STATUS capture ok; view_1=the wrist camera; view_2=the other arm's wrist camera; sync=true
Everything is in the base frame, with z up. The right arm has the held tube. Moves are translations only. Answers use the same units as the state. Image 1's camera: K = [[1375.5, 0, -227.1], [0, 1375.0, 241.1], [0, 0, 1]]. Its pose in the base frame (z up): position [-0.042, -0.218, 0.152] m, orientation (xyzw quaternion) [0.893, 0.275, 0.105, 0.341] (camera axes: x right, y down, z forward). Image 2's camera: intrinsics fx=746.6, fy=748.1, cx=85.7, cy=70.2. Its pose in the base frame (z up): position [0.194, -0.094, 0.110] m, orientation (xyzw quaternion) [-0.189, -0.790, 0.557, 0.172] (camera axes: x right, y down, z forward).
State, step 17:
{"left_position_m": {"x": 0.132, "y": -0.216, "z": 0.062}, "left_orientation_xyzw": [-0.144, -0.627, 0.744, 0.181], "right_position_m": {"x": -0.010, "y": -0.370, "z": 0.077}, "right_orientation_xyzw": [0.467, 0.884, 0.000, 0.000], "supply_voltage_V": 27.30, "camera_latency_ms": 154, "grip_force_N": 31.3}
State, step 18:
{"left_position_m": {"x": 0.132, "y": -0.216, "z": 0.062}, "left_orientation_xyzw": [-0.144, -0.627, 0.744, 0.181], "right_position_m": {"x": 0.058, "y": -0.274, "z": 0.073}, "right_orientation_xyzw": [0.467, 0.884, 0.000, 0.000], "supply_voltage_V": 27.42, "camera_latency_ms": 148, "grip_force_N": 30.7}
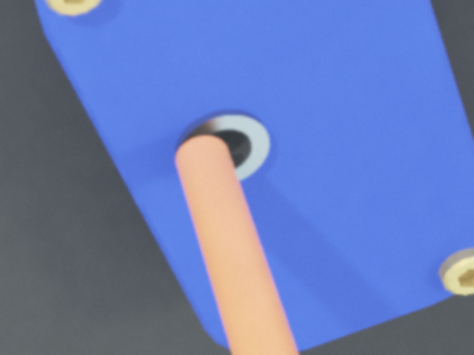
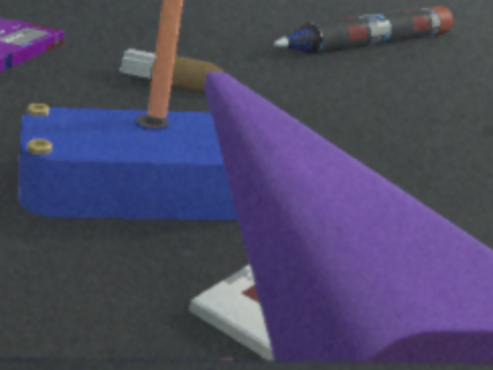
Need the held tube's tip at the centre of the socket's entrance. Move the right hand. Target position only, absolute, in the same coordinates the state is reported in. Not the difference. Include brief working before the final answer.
Now at {"x": 0.058, "y": -0.274, "z": 0.073}
Move by {"x": 0.003, "y": 0.001, "z": -0.001}
x: 0.058 + 0.003 = 0.061
y: -0.274 + 0.001 = -0.273
z: 0.073 - 0.001 = 0.072
Answer: {"x": 0.061, "y": -0.273, "z": 0.072}
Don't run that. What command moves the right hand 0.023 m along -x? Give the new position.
{"x": 0.035, "y": -0.274, "z": 0.073}
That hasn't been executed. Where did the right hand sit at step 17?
{"x": -0.010, "y": -0.370, "z": 0.077}
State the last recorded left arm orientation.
[-0.144, -0.627, 0.744, 0.181]
